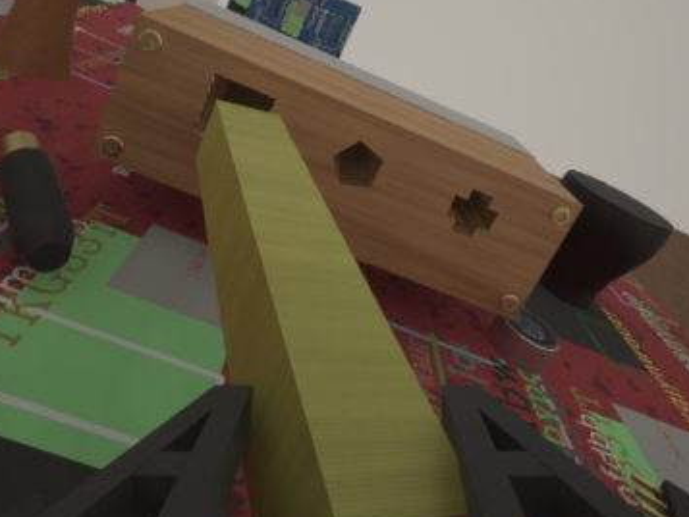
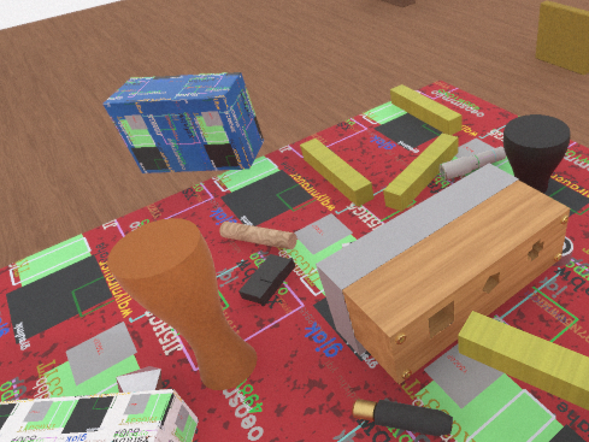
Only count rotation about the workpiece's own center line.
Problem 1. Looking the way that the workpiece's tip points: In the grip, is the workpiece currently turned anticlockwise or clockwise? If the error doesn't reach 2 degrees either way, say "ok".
Clockwise

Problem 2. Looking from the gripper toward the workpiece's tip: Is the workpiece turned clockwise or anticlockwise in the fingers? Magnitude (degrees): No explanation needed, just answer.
Clockwise, 24 degrees

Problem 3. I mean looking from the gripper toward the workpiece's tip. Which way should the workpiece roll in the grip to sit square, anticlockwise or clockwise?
Anticlockwise

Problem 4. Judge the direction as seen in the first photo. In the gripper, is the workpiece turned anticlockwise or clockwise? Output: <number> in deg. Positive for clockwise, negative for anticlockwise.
24
